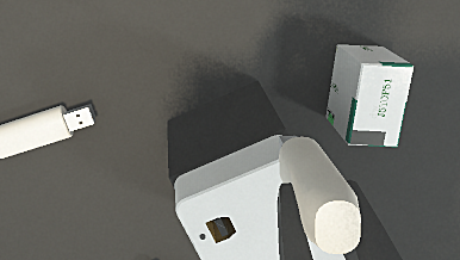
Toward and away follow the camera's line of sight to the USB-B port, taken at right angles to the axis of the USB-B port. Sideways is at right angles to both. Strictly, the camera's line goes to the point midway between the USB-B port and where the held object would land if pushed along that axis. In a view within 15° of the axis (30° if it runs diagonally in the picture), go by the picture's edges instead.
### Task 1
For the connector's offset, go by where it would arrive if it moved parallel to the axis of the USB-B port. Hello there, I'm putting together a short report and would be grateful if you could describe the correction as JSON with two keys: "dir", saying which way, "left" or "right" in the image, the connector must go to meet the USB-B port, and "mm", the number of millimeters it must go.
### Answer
{"dir": "left", "mm": 28}

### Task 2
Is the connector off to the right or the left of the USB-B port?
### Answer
It's off to the right.

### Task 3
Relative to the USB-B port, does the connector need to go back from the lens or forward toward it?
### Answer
Back from the lens, 23 mm.

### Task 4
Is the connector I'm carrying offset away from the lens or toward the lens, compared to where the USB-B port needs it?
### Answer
It's offset toward the lens.

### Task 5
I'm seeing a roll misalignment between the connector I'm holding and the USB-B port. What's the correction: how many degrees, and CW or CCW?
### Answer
23° CCW

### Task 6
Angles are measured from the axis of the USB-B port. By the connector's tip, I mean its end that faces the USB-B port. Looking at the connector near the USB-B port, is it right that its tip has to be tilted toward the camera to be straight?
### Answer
Yes

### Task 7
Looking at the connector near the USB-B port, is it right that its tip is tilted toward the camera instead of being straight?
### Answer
No
